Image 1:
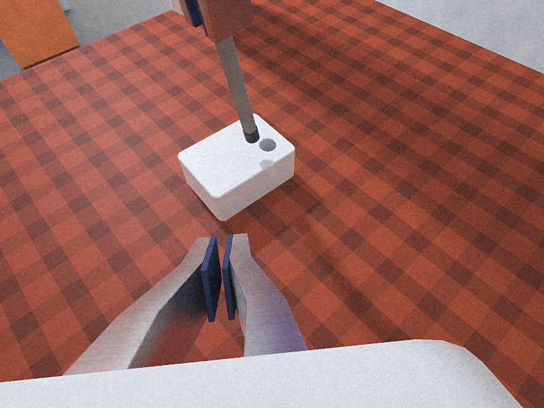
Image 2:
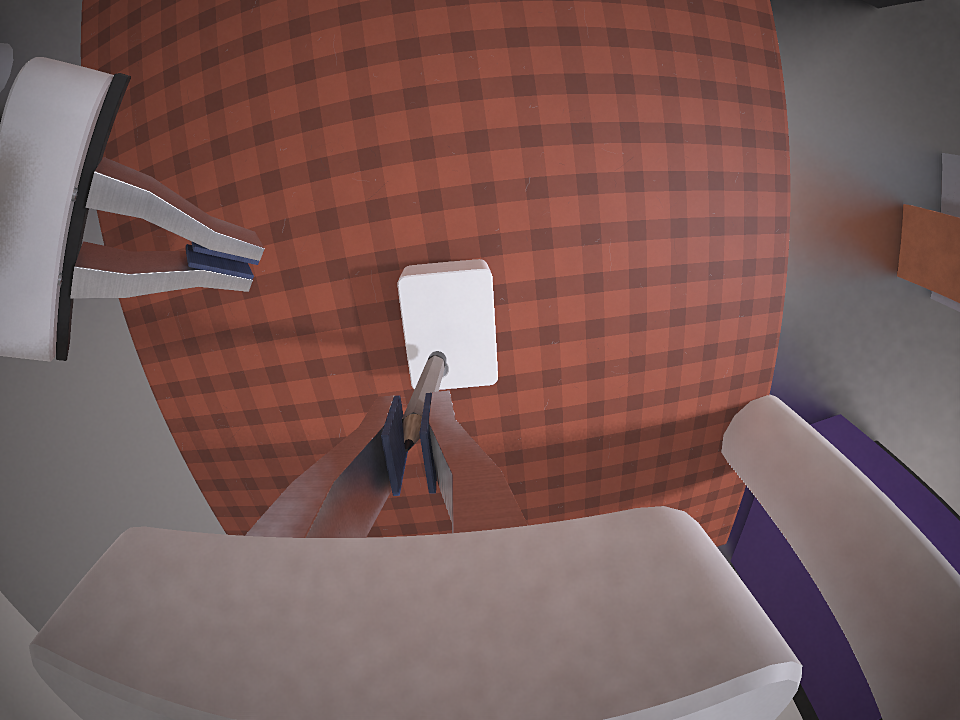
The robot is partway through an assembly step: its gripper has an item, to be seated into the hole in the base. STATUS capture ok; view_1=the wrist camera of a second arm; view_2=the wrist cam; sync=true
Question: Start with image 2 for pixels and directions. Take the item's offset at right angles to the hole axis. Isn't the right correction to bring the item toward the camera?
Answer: No
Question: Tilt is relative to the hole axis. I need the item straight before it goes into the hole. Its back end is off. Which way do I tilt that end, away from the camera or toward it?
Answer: Away from the camera.
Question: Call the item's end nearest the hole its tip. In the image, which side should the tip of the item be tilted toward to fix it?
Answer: Left
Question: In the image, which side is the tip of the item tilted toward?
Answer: Right
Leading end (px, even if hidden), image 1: (252, 138)
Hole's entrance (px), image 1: (267, 144)
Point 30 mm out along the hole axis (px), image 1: (266, 113)
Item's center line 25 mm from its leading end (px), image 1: (245, 114)
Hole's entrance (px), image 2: (437, 369)
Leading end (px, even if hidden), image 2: (437, 359)
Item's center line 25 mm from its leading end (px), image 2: (433, 371)
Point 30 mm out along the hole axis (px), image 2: (436, 392)
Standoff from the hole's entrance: 12.9 mm
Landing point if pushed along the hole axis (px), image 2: (438, 350)
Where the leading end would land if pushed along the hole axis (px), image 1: (253, 150)
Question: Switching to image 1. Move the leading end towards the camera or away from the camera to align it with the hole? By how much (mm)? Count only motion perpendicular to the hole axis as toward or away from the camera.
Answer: 5.6 mm away
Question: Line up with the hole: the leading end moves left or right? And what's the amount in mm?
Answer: 10.8 mm right
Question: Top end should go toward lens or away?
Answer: away
